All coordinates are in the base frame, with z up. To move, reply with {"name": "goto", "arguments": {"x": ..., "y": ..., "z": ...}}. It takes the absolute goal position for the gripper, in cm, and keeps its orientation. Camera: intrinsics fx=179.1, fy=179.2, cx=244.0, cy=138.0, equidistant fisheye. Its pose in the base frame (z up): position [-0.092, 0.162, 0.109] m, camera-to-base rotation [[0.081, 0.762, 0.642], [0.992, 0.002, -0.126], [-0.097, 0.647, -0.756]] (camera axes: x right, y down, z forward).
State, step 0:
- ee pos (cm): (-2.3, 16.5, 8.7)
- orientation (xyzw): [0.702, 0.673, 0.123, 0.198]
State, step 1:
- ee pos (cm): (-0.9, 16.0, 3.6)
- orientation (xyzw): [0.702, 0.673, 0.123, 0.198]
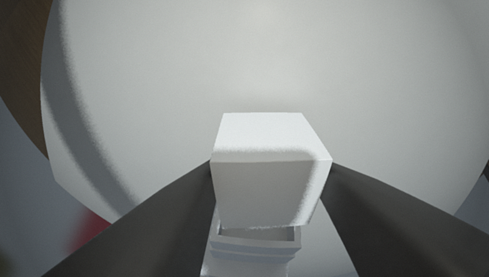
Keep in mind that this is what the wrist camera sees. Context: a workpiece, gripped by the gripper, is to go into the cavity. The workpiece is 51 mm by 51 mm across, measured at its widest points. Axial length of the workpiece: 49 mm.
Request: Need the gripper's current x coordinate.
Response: -0.9 cm

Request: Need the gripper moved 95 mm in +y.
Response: {"name": "goto", "arguments": {"x": -0.9, "y": 25.5, "z": 3.6}}

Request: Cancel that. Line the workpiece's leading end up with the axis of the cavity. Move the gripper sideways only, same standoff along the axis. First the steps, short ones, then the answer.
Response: Now at (-0.9, 16.0, 3.6)
Move by (0.0, -0.1, -0.1)
x: -0.9 + 0.0 = -0.9
y: 16.0 - 0.1 = 15.9
z: 3.6 - 0.1 = 3.5
So: {"name": "goto", "arguments": {"x": -0.9, "y": 15.9, "z": 3.5}}
